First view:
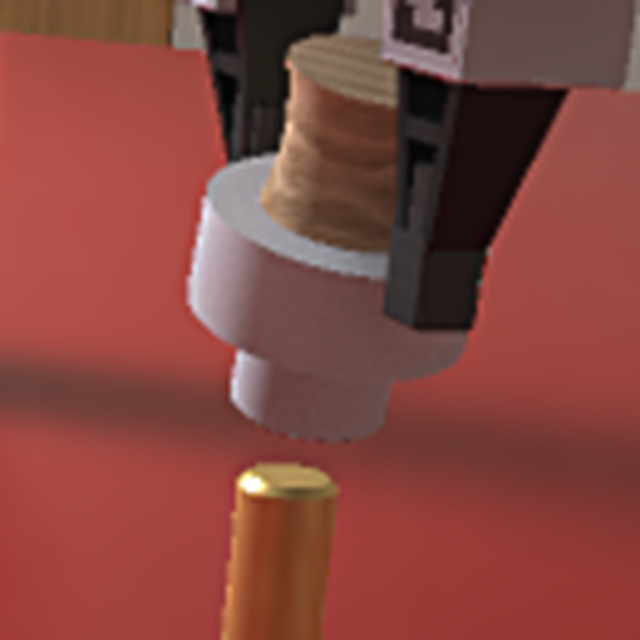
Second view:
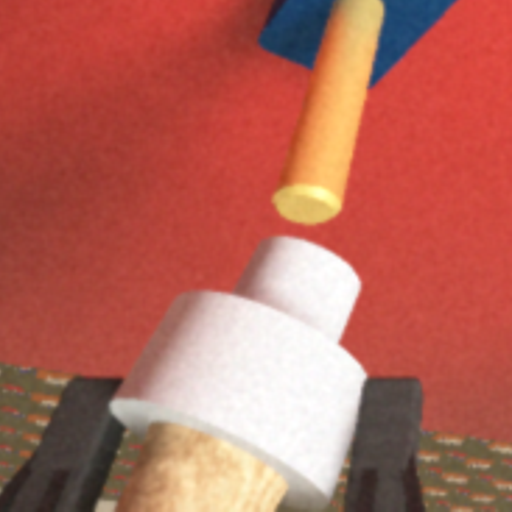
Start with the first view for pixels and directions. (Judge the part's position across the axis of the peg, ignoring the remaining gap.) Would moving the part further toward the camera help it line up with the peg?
Yes
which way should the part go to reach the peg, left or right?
left
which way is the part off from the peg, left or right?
right
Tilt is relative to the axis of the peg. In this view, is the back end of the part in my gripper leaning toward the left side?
No
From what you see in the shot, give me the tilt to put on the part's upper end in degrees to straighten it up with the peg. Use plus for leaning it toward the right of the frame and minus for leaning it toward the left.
-6°
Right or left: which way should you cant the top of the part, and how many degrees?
Left, 6 degrees
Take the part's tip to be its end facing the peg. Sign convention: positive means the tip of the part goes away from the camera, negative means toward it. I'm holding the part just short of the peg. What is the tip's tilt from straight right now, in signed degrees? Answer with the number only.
13
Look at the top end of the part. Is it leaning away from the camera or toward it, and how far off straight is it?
Toward the camera, 13 degrees
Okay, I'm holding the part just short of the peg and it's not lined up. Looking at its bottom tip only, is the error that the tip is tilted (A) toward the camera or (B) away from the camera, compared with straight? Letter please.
B
